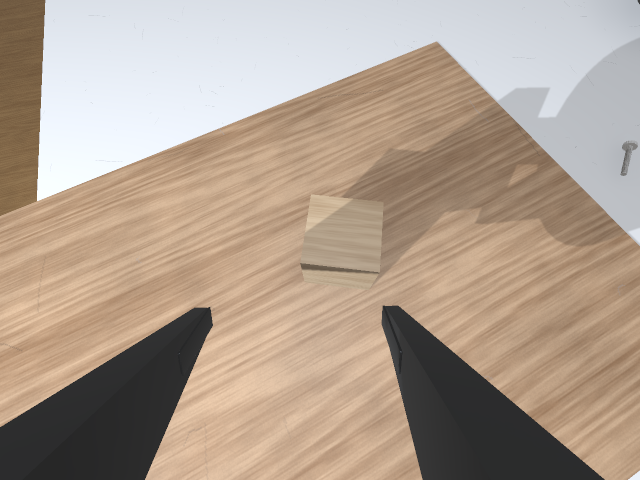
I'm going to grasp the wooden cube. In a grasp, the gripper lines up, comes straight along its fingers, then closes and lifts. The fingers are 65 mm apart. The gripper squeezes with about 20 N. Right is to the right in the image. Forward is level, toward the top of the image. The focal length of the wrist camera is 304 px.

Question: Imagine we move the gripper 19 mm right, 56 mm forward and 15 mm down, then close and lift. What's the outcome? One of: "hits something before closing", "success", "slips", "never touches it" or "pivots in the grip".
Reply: success
